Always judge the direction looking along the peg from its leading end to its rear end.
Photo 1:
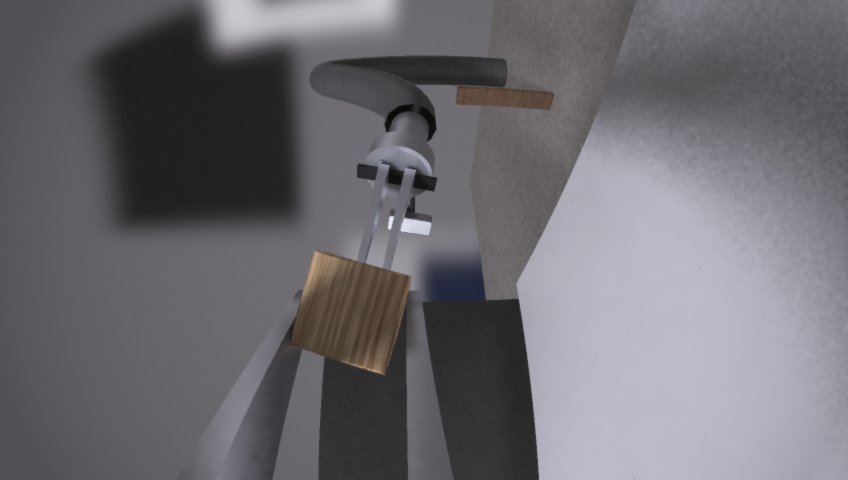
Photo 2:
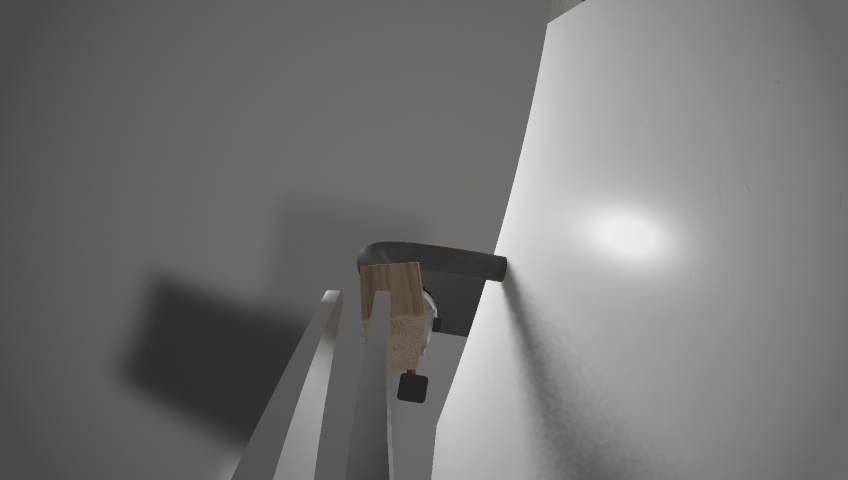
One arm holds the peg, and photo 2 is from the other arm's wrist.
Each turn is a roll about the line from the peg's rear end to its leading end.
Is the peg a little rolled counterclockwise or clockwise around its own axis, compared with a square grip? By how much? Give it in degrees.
Counterclockwise, 16°

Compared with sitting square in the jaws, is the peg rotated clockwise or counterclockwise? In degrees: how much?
Counterclockwise, 16°

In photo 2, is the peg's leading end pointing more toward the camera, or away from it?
Toward
